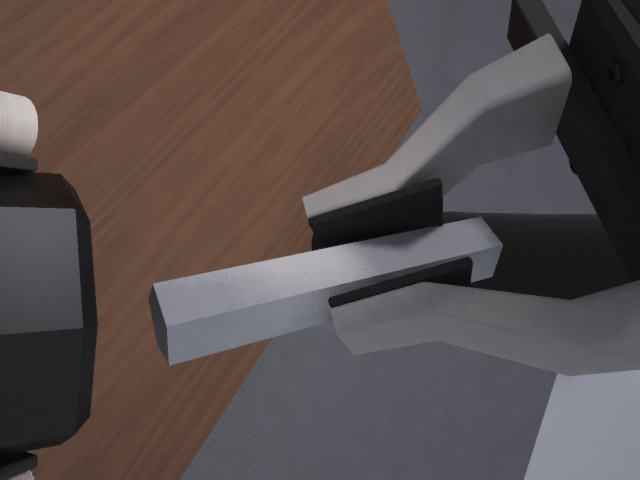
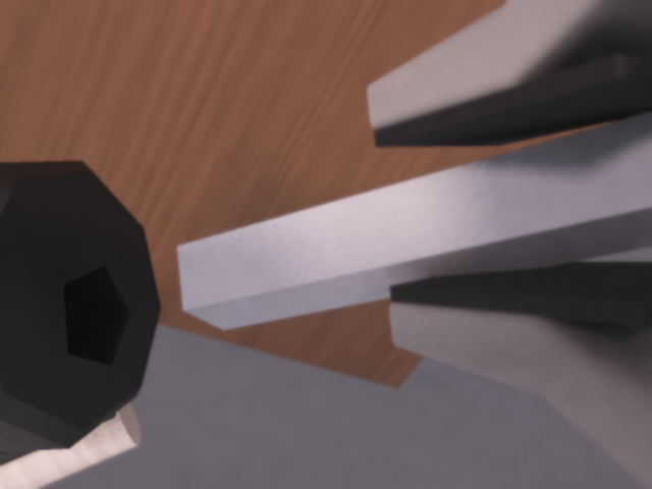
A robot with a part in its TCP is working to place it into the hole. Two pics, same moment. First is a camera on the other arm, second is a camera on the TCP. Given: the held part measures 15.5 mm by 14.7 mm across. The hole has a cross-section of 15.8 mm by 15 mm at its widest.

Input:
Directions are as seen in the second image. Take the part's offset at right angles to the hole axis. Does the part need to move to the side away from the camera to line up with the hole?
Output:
No
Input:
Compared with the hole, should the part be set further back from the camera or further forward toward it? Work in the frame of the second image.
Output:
Further forward
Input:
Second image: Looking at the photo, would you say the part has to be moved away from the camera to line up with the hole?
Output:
No
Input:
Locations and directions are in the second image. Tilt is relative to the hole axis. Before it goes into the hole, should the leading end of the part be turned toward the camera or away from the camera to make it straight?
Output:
toward
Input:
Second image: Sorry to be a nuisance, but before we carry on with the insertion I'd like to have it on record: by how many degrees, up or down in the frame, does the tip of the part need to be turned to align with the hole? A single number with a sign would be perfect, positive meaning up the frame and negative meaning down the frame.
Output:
+5°
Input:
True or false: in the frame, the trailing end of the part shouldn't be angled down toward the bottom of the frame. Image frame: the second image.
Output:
False
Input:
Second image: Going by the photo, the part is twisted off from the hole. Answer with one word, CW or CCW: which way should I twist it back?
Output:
CCW
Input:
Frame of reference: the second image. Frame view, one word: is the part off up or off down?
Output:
up
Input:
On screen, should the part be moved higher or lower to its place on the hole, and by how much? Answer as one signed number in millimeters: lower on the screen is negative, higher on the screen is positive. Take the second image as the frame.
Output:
-3.4 mm
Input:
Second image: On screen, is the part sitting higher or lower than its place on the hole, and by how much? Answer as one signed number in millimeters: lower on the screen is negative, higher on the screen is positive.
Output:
+3.4 mm
